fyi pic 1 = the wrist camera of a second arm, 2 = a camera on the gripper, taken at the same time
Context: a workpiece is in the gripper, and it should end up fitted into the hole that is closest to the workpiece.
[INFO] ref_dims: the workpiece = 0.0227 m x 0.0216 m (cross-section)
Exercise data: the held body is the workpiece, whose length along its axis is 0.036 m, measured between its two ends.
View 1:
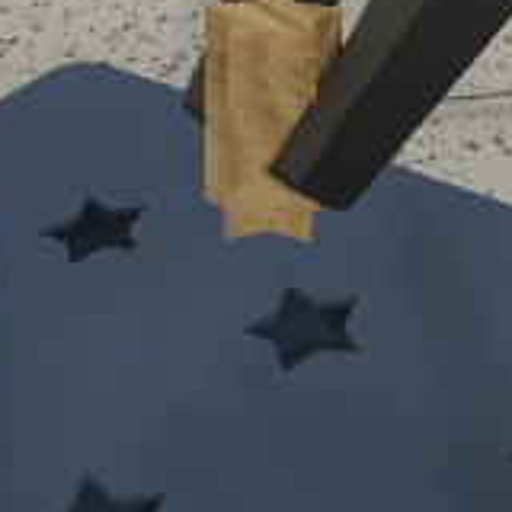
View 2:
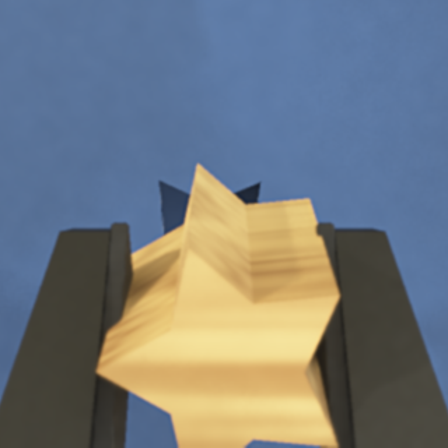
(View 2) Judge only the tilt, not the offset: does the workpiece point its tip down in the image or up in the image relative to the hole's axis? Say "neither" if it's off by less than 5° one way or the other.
Up
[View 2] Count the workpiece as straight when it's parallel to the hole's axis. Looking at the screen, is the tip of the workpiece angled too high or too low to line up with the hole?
Too high
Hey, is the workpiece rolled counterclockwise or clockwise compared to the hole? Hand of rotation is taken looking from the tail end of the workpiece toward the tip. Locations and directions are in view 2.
Clockwise
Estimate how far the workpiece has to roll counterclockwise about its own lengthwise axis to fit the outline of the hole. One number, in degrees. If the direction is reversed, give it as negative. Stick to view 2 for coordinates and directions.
+17
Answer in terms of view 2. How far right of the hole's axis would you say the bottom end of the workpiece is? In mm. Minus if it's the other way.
+3
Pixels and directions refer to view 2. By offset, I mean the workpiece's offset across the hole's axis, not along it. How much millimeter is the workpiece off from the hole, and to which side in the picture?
3 mm to the right
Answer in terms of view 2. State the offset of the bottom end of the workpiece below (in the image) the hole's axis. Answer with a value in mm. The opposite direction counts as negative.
-3
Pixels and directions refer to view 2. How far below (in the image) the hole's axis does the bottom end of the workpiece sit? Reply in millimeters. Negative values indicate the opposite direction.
-3
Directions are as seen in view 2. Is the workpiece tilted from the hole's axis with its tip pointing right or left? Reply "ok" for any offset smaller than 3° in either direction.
ok
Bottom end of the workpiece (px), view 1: (269, 209)
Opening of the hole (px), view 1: (305, 325)
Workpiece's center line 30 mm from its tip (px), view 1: (273, 50)
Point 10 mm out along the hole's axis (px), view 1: (301, 282)
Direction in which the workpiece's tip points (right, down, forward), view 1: [-0.03, 0.93, 0.38]
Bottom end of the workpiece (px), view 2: (228, 255)
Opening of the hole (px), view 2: (208, 251)
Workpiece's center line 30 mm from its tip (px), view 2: (230, 346)
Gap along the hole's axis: 26 mm
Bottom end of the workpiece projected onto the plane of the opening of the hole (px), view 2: (230, 228)
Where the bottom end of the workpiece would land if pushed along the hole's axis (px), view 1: (281, 324)
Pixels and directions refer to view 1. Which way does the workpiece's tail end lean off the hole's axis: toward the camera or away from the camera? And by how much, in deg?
Away, 5°
